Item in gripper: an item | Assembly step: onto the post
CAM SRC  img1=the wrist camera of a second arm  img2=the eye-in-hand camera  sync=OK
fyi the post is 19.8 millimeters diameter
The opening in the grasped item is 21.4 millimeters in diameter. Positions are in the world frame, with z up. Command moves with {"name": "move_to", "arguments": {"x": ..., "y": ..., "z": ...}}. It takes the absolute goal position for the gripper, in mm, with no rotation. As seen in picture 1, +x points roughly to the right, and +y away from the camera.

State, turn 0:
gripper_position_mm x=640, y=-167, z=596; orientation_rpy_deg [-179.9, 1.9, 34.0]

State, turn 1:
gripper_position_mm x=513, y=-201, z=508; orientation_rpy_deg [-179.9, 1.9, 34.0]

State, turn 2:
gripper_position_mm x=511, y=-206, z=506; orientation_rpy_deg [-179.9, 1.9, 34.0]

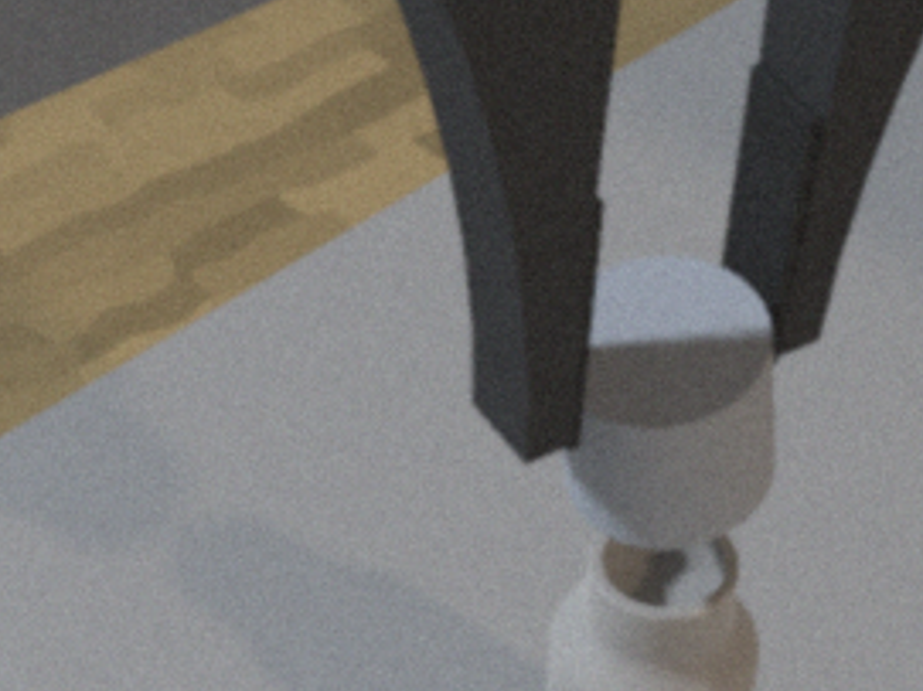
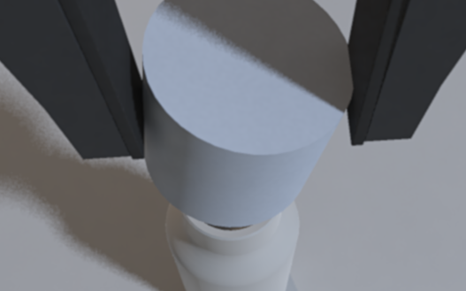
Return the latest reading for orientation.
[-179.9, 1.9, 34.0]
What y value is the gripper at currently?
-206 mm
